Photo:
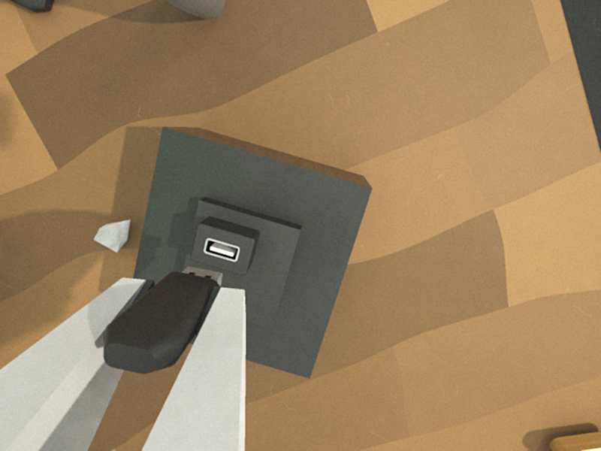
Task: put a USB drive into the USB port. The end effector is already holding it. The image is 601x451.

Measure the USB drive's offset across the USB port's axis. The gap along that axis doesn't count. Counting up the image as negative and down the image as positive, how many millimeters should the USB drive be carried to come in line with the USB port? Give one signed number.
-0.9 mm

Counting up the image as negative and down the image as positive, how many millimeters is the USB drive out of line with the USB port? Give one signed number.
+0.9 mm

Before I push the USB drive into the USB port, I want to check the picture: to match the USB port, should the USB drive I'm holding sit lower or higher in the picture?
higher

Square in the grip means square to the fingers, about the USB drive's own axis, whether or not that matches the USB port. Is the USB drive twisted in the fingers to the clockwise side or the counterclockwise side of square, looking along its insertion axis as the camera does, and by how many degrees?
the clockwise side, 6 degrees

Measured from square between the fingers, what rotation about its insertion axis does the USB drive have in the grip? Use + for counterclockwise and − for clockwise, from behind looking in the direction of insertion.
-6°

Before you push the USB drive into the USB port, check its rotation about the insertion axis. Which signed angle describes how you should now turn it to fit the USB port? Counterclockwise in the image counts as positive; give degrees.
-6°

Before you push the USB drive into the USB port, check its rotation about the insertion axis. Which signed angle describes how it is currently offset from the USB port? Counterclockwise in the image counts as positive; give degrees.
+6°

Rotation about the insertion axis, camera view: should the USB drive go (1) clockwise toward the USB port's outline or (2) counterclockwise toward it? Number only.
1

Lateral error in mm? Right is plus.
1.2 mm

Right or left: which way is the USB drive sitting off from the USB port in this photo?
right
